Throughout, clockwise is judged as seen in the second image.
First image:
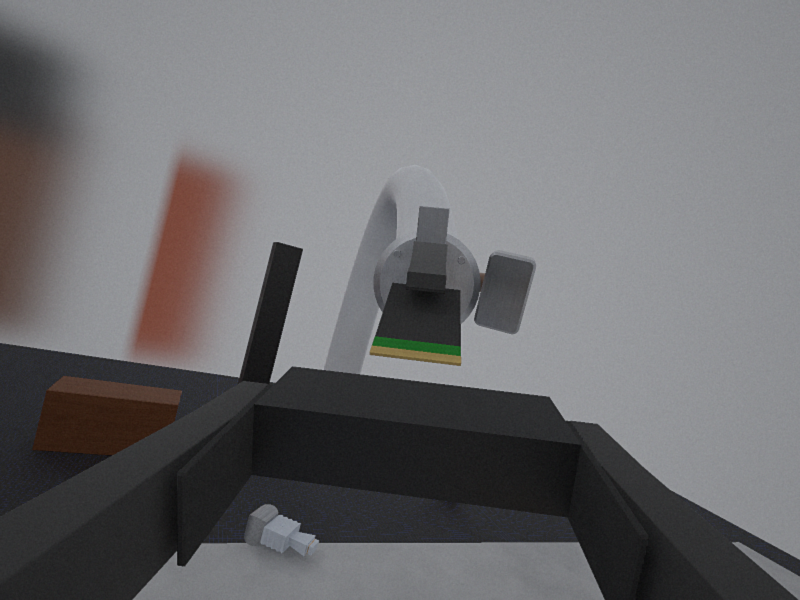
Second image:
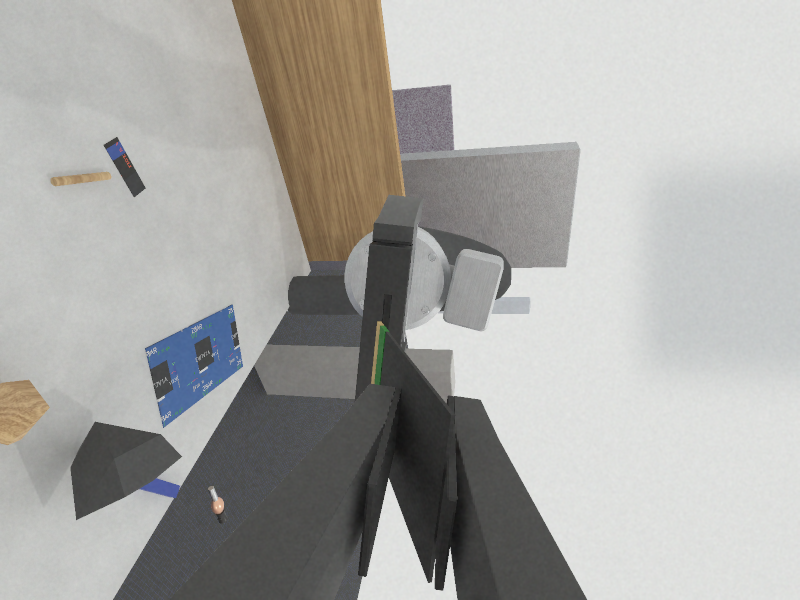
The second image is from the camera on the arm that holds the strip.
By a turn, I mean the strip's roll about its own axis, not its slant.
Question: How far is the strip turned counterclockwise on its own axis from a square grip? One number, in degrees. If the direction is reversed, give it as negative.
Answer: 0

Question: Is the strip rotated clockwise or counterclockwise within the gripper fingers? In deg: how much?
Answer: 0°
